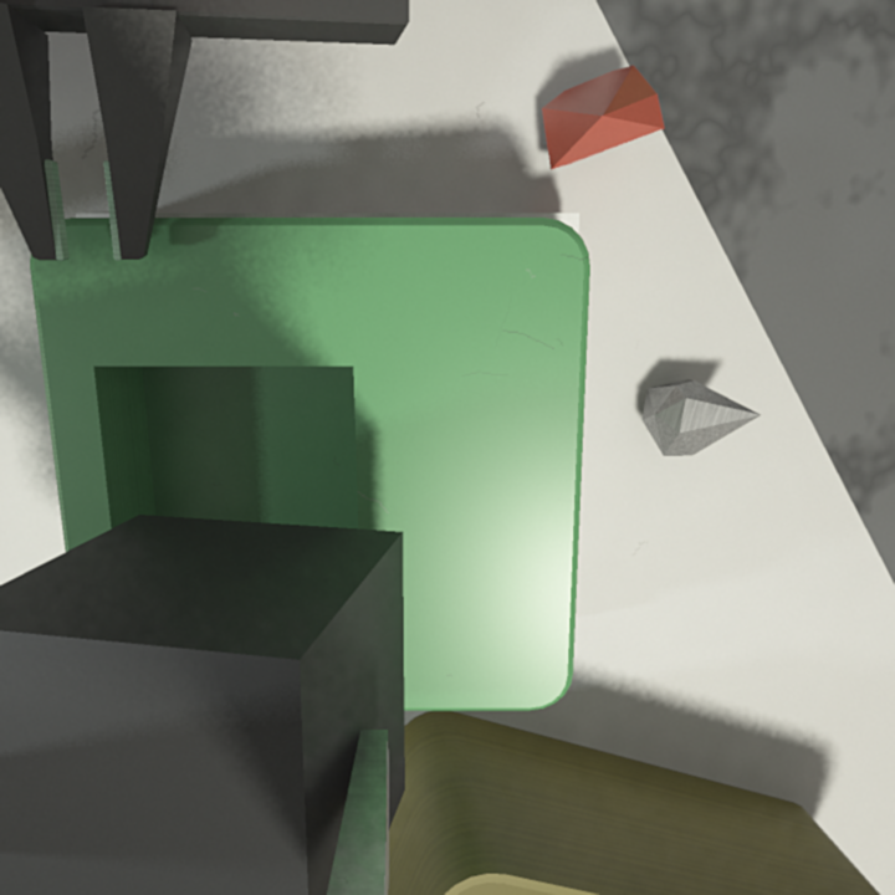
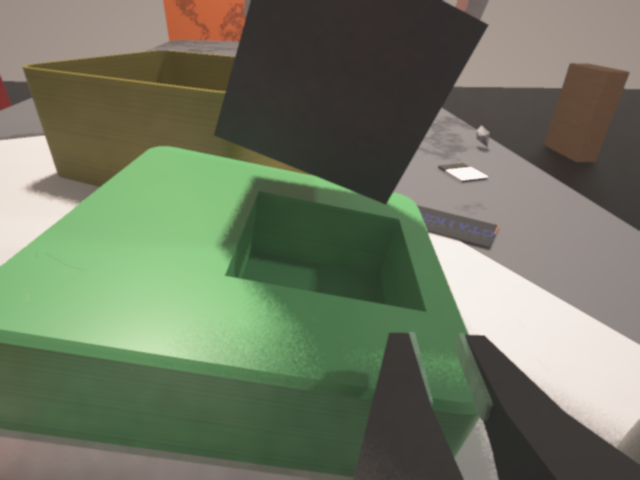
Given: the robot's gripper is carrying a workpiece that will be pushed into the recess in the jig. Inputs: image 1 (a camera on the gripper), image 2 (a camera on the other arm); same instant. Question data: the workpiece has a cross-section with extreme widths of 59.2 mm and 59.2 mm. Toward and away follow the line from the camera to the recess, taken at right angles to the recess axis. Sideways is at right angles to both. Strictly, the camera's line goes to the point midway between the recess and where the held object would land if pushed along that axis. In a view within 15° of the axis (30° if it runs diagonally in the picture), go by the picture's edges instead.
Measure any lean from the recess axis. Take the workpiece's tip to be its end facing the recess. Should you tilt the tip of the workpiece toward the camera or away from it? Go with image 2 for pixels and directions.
toward
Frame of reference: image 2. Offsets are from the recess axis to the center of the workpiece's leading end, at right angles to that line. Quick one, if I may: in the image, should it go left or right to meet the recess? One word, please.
right
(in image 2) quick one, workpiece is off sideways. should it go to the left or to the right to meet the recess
to the right
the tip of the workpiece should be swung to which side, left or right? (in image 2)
right
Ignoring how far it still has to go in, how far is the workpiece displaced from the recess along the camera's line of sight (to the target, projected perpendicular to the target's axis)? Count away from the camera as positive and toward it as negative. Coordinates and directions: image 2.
+28.5 mm
